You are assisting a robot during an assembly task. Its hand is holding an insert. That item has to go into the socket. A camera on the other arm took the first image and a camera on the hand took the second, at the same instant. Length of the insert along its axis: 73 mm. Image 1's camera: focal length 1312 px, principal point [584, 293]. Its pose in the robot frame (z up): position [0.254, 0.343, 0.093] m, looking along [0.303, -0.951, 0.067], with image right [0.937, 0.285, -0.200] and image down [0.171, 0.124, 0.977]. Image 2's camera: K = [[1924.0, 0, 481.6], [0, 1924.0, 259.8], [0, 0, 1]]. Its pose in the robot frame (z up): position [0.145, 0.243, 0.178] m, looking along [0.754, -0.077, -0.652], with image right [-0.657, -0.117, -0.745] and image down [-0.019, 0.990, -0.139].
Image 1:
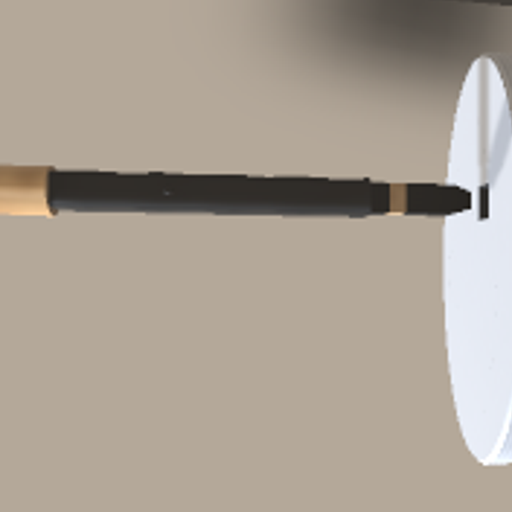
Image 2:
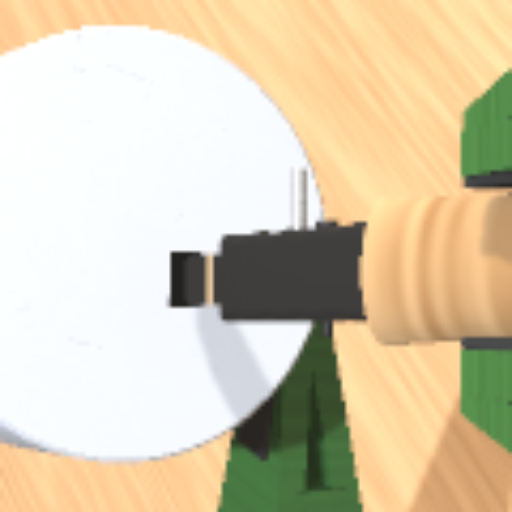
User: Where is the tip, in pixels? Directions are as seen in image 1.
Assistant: [469, 201]
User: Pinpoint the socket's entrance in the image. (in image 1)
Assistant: [483, 202]
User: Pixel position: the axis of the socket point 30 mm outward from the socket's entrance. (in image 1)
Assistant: [101, 195]
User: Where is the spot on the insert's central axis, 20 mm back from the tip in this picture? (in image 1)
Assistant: [219, 195]
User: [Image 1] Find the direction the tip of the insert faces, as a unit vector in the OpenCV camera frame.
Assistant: [0.96, 0.01, 0.27]
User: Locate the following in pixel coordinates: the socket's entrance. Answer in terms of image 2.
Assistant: [186, 280]
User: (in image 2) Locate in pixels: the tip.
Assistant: [193, 280]
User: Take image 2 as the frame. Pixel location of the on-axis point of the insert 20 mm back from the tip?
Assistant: [303, 275]
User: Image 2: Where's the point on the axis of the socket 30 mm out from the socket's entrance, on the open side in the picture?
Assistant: [358, 273]
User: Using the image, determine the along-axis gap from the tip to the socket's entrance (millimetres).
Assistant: 1.2
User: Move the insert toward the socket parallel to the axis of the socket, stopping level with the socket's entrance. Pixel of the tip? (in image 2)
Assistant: [187, 280]
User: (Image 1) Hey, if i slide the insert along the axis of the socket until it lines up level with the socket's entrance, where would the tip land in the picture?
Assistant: [483, 201]
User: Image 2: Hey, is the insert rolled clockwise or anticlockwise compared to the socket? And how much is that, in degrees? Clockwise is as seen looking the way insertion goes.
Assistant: 0 degrees
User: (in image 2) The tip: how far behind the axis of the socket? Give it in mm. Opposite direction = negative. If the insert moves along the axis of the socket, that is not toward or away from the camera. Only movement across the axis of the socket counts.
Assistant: +0.1
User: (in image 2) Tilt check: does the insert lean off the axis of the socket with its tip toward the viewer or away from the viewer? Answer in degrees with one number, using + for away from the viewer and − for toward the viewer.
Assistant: 0
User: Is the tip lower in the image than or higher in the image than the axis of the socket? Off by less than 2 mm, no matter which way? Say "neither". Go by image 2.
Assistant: neither
